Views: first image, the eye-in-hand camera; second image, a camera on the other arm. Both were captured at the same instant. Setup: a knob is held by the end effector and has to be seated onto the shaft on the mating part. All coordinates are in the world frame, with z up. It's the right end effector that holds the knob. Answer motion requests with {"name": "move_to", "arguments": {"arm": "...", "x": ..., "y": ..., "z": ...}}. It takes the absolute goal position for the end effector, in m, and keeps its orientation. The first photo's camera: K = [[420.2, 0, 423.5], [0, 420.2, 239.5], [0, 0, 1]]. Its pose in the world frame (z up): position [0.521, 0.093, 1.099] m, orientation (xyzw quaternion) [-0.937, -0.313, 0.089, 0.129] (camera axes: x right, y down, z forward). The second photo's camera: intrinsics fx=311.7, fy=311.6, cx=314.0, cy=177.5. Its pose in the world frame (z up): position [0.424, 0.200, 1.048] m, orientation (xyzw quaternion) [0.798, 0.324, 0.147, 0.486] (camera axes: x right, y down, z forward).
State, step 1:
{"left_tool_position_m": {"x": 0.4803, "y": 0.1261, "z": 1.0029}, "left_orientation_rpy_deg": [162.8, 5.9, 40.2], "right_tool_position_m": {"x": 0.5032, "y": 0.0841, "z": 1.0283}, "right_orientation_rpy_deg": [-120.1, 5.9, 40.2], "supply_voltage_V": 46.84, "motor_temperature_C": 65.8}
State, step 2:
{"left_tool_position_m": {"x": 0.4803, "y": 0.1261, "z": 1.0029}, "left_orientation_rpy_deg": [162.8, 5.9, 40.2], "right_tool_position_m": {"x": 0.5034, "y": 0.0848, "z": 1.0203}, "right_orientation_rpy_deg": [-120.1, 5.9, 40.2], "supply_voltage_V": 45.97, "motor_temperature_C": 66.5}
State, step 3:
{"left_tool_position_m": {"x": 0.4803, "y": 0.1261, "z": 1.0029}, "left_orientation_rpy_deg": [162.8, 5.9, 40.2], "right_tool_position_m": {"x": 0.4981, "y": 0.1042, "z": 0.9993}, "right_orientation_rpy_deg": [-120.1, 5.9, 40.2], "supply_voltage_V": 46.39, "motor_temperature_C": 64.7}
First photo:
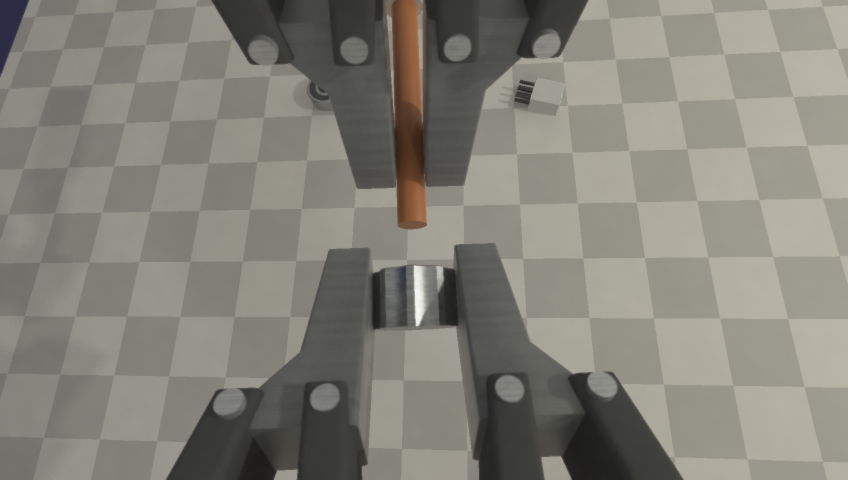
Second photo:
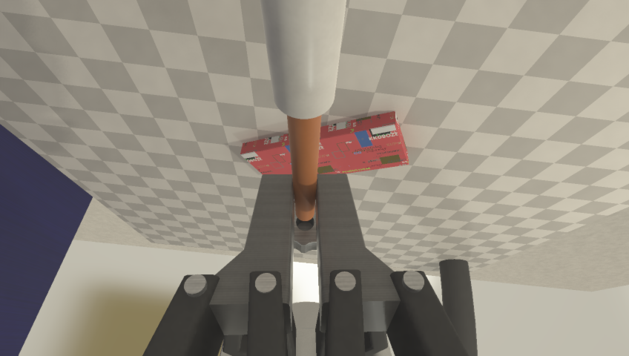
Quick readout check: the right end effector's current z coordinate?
0.9993

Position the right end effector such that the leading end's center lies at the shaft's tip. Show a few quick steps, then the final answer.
Now at {"x": 0.4981, "y": 0.1042, "z": 0.9993}
Move by {"x": -0.0076, "y": 0.0090, "z": 0.0005}
x: 0.4981 - 0.0076 = 0.4905
y: 0.1042 + 0.0090 = 0.1132
z: 0.9993 + 0.0005 = 0.9998
Answer: {"name": "move_to", "arguments": {"arm": "right", "x": 0.4905, "y": 0.1132, "z": 0.9998}}

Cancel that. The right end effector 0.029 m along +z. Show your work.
Now at {"x": 0.4981, "y": 0.1042, "z": 0.9993}
Move by {"x": 0.0000, "y": 0.0000, "z": 0.0290}
x: 0.4981 + 0.0000 = 0.4981
y: 0.1042 + 0.0000 = 0.1042
z: 0.9993 + 0.0290 = 1.0283
Answer: {"name": "move_to", "arguments": {"arm": "right", "x": 0.4981, "y": 0.1042, "z": 1.0283}}
